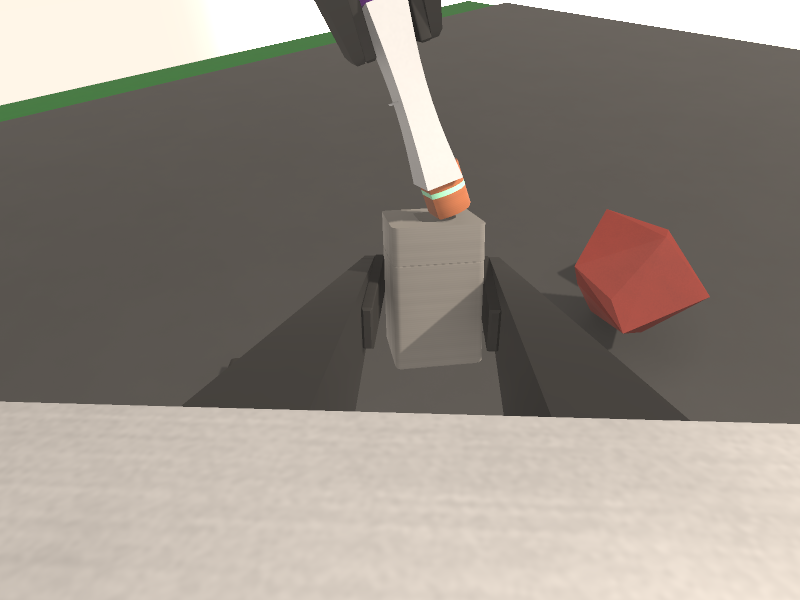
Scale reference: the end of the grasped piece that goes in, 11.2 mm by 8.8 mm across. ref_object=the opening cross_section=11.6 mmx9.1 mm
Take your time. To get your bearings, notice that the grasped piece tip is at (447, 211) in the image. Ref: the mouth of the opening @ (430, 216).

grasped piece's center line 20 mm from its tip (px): (418, 123)
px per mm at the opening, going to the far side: 0.9
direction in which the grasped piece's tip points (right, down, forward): [0.33, 0.87, 0.36]
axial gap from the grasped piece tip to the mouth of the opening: 1 mm
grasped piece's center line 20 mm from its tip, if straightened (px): (447, 118)
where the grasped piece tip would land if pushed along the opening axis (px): (447, 217)
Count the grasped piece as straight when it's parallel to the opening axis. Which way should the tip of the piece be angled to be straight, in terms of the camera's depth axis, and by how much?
Toward the camera, 4°
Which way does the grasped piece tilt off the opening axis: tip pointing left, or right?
right
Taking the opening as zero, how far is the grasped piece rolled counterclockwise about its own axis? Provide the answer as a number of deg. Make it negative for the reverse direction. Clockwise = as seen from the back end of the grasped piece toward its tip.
3
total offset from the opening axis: 4 mm
